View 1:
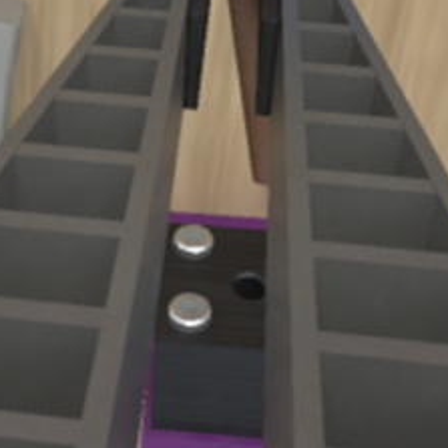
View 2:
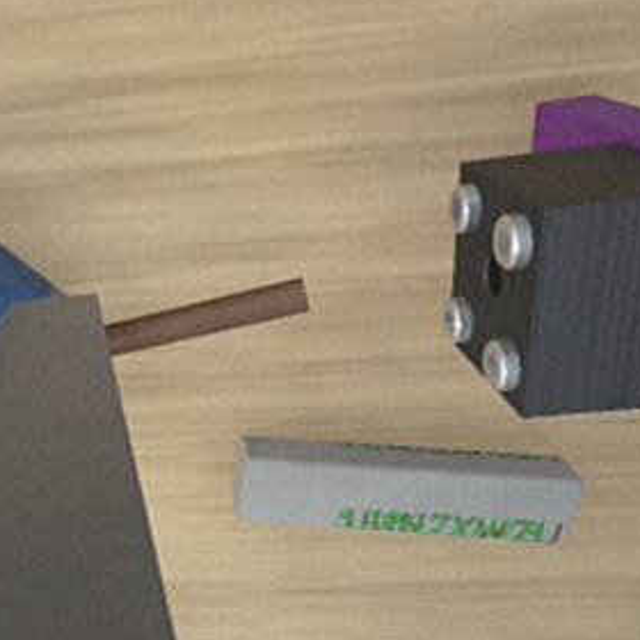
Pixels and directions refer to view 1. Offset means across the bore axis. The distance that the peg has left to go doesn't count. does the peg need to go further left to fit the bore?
yes
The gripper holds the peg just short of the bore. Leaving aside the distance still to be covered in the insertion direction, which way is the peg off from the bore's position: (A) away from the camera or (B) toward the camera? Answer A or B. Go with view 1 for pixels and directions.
B
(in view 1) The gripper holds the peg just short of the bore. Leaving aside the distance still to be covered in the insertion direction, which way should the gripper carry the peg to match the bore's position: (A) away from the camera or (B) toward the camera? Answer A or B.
A
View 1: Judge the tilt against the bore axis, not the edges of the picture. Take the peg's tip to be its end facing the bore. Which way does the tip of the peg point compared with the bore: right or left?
Right
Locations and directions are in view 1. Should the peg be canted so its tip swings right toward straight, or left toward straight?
Left
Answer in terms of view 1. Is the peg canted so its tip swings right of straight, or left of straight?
Right
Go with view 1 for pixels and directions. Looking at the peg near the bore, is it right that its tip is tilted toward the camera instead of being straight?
Yes
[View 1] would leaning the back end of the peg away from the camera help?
no
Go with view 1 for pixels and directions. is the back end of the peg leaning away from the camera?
yes
